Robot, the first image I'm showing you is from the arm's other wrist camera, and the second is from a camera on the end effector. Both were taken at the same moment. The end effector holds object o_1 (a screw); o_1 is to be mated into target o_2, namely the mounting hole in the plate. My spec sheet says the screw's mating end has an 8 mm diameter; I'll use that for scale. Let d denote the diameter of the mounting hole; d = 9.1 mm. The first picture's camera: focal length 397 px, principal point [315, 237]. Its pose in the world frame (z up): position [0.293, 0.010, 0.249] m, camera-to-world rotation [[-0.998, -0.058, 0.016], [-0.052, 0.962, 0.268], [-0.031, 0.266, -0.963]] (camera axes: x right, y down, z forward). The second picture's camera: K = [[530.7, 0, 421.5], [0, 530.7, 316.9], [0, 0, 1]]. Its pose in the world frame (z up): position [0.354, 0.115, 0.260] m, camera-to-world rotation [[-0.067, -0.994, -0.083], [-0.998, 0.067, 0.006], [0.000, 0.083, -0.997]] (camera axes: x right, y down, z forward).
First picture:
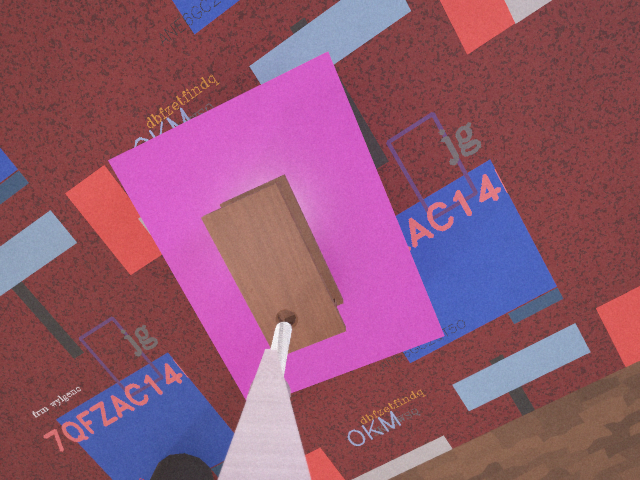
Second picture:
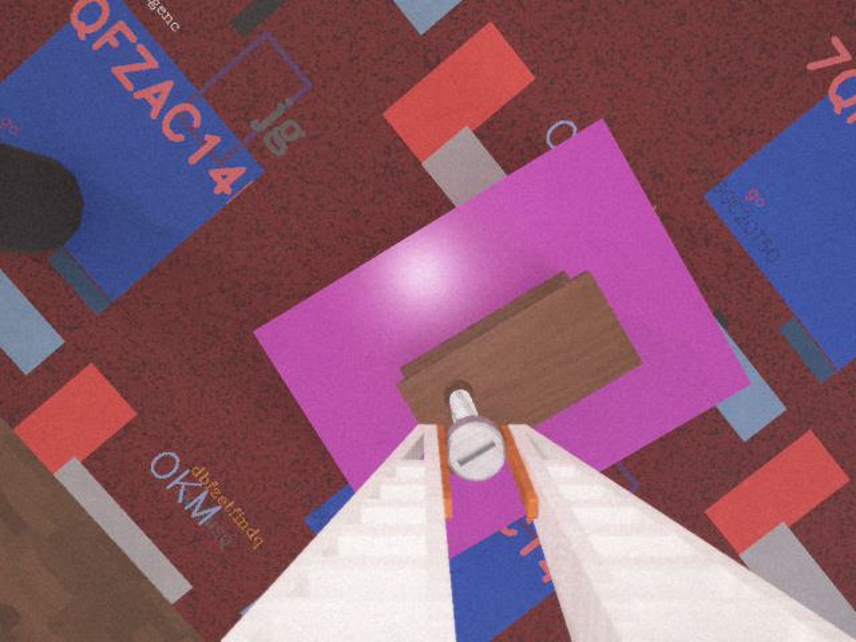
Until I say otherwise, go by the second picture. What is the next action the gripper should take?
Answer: It's lined up and straight, so slide it straight in.
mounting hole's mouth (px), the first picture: [286, 319]
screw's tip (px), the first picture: [283, 328]
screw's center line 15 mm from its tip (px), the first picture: [280, 344]
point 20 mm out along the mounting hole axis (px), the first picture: [282, 339]
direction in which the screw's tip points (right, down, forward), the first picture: [0.03, -0.26, 0.96]
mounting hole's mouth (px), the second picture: [458, 395]
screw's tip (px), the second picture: [460, 399]
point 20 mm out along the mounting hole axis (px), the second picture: [462, 408]
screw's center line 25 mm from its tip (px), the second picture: [466, 419]
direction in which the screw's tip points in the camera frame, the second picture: [0.00, -0.08, 1.00]
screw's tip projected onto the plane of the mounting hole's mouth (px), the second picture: [458, 393]
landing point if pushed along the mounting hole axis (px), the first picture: [285, 319]

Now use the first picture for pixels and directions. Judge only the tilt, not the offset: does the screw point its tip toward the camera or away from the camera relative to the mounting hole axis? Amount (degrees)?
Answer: 0 degrees
